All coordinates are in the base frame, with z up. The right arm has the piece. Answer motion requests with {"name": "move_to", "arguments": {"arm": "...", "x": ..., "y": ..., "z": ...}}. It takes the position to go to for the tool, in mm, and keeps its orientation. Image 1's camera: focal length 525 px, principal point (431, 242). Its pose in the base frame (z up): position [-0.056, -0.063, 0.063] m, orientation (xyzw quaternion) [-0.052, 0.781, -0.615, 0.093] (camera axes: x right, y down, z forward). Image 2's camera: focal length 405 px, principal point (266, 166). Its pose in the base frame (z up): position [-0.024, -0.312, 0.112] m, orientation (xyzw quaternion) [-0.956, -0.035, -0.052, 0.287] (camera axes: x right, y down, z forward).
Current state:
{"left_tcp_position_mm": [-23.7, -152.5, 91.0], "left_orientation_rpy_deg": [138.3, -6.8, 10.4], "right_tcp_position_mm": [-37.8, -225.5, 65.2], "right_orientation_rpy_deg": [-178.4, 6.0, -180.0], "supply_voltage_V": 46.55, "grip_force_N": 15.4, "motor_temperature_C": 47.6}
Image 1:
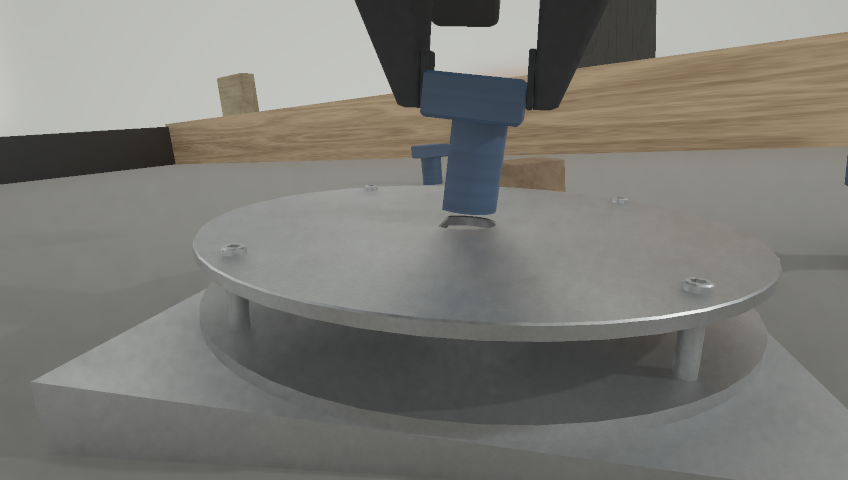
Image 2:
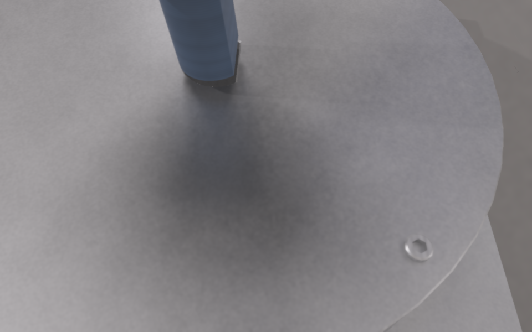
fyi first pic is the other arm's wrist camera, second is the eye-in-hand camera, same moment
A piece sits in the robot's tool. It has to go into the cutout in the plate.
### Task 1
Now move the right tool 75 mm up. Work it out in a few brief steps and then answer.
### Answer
Now at [-37.8, -225.5, 65.2]
Move by [0.0, 0.0, 75.0]
x: -37.8 + 0.0 = -37.8
y: -225.5 + 0.0 = -225.5
z: 65.2 + 75.0 = 140.2
=> {"name": "move_to", "arguments": {"arm": "right", "x": -37.8, "y": -225.5, "z": 140.2}}
